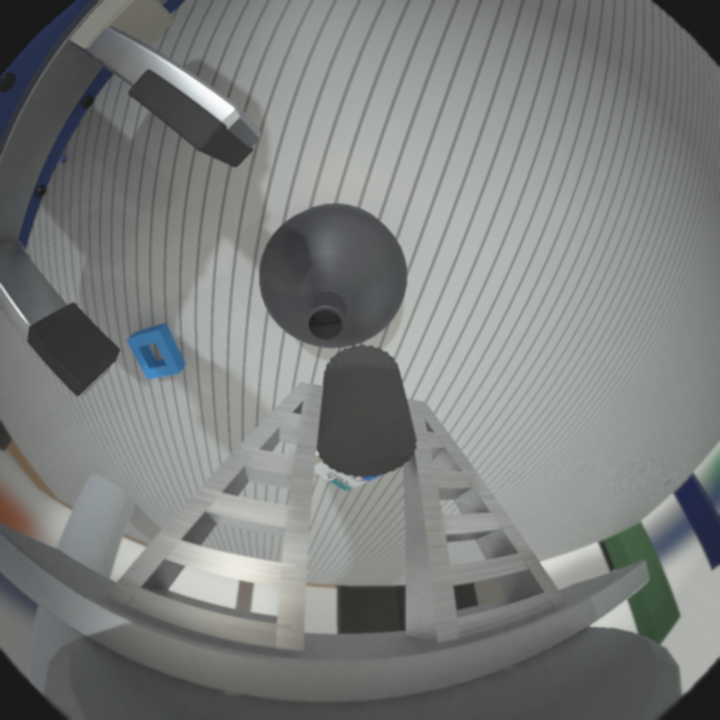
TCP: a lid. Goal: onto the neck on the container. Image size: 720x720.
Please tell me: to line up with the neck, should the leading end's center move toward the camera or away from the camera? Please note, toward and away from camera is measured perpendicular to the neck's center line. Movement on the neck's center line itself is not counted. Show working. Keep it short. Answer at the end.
Leading end at (361, 377), neck at (325, 325)
Gap along the axis ≈ 13.5 mm
Pushed straight on, it lands at (359, 348)
Its miss has a component of 22.0 px away from the camera
Scale that way ≈ 3.27 px/mm
Offset = 22.0 / 3.27 = 6.7 mm
So: Toward
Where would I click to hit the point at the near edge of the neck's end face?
(325, 306)
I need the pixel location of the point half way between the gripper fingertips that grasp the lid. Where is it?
(363, 398)
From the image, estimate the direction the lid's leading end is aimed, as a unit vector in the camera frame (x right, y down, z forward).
[-0.05, -0.56, 0.83]
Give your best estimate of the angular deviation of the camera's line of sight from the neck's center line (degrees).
27°
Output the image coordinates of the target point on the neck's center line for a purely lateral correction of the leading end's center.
(320, 352)
